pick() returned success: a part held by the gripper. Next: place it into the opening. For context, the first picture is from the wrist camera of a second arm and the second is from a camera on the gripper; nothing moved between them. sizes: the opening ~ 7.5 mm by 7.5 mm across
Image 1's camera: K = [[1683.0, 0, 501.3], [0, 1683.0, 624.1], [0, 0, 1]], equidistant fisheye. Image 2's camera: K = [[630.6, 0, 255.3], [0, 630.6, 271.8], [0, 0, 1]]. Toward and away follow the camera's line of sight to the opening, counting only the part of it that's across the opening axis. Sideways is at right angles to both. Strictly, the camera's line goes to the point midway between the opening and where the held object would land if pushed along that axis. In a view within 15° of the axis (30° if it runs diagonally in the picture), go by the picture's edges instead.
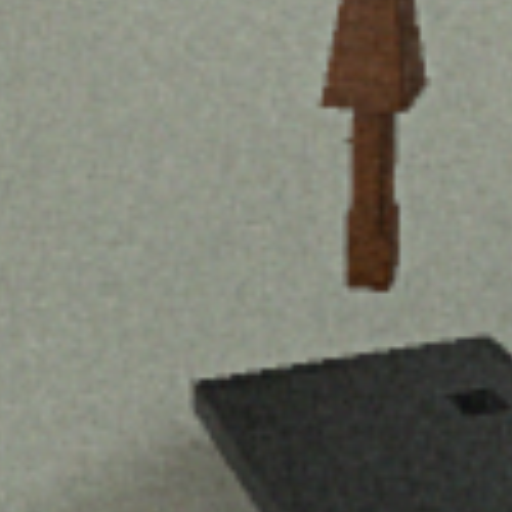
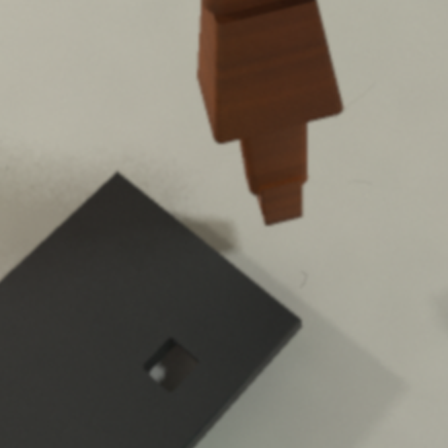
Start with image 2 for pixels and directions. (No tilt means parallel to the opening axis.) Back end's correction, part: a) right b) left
b
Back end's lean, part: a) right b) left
a
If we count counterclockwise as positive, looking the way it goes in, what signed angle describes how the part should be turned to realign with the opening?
34°
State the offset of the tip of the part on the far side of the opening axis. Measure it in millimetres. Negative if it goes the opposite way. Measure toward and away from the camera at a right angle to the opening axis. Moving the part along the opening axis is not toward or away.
+18
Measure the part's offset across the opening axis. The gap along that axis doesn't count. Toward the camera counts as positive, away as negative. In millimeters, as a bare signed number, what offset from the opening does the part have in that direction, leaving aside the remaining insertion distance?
-18
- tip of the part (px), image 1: [371, 282]
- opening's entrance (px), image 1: [478, 402]
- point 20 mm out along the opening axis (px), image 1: [485, 277]
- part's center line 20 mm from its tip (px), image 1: [373, 164]
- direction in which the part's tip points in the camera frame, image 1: [-0.05, 0.84, 0.55]
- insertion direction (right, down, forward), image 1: [-0.06, 0.82, 0.57]
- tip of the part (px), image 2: [279, 206]
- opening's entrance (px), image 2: [170, 364]
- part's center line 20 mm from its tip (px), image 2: [273, 140]
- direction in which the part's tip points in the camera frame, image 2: [0.08, 0.41, 0.91]
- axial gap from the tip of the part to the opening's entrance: 6 mm
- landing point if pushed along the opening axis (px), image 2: [281, 221]
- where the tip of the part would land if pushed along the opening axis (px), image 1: [371, 315]
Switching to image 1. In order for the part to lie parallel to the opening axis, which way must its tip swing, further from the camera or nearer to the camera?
further
